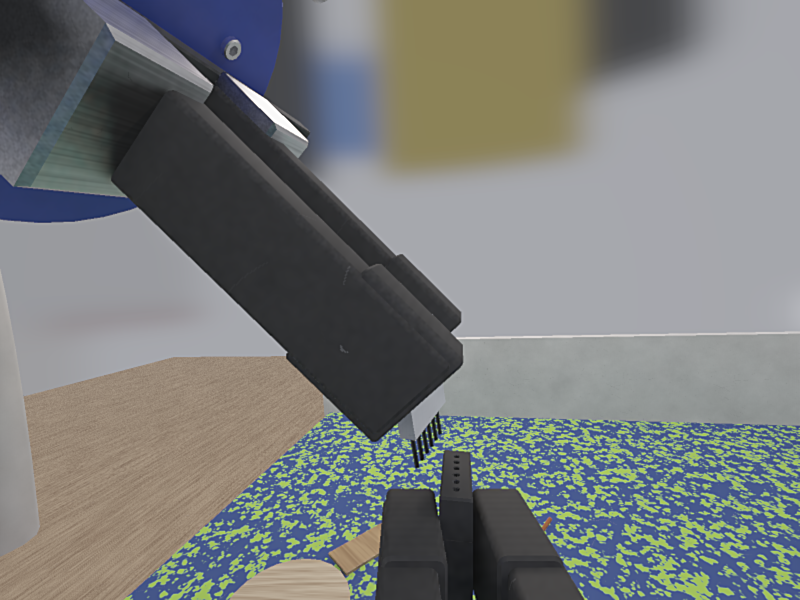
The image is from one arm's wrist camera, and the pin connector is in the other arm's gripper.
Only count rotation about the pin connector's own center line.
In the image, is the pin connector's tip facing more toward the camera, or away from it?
away
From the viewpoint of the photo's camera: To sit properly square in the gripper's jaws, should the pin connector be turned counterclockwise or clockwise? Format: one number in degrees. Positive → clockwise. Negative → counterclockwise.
-19
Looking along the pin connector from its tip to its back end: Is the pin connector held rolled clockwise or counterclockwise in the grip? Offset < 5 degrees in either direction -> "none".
counterclockwise
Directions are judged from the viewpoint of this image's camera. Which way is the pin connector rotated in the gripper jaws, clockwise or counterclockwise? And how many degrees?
19 degrees clockwise
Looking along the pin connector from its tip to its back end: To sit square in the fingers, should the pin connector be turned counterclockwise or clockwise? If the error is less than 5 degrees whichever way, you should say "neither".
clockwise
